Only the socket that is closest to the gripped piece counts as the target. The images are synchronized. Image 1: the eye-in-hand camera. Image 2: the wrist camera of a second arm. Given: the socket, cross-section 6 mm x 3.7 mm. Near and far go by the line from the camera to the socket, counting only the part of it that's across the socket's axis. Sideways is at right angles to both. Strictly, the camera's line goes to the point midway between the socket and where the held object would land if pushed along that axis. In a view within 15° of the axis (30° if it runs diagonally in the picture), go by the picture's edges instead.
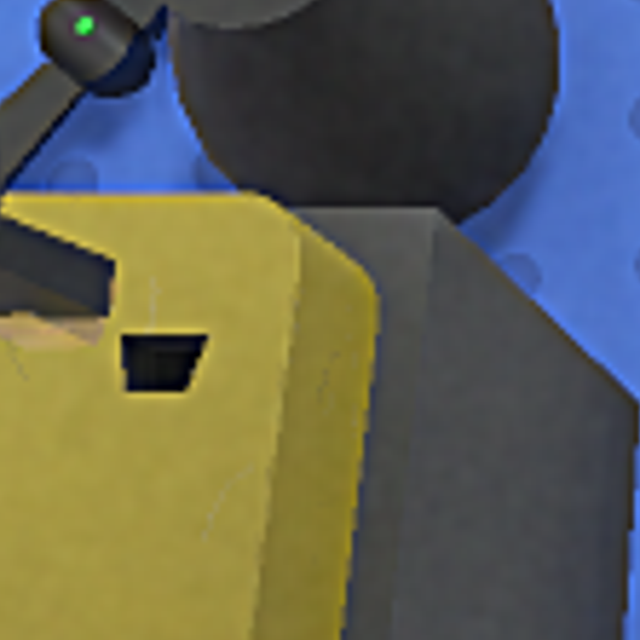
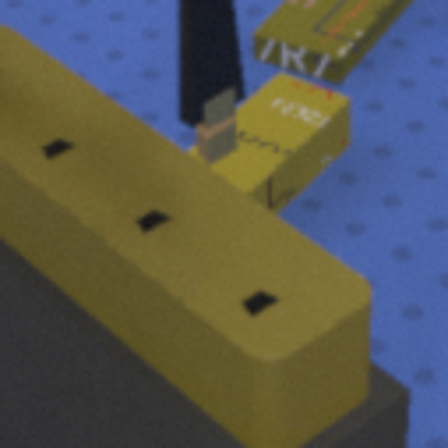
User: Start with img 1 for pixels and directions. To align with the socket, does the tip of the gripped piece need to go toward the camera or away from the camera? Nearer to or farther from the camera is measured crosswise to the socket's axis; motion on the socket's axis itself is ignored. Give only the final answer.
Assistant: away
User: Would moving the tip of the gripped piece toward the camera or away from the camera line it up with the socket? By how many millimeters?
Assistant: 5.5 mm away
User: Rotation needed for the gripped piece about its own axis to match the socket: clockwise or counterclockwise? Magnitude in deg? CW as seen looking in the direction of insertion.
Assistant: 3.1° clockwise
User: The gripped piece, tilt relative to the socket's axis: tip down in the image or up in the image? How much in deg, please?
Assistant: 0.0°
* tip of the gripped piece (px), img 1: [68, 318]
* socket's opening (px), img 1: [160, 362]
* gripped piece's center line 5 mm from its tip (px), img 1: [36, 302]
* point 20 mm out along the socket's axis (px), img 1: [53, 312]
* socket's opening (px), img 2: [258, 302]
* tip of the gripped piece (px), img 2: [215, 153]
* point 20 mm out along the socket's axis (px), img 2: [254, 202]
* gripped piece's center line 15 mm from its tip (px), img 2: [209, 62]
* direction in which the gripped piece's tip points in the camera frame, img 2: [-0.01, 0.73, 0.68]
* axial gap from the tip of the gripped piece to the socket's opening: 30.5 mm
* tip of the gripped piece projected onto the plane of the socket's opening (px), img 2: [225, 310]
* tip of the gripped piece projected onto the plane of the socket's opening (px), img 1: [230, 394]
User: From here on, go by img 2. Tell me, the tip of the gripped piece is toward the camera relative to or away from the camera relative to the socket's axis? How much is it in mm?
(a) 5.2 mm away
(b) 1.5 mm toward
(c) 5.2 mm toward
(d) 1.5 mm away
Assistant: b
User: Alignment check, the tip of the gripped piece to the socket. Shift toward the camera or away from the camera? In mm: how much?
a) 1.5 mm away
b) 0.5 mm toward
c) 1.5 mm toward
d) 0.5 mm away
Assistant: a
